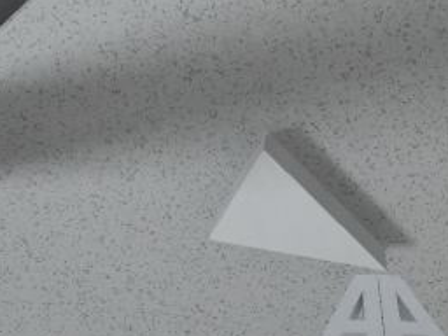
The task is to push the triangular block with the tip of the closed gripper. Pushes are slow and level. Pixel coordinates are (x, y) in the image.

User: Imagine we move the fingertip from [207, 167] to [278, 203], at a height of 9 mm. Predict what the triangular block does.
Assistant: It slides along with almost no turn.
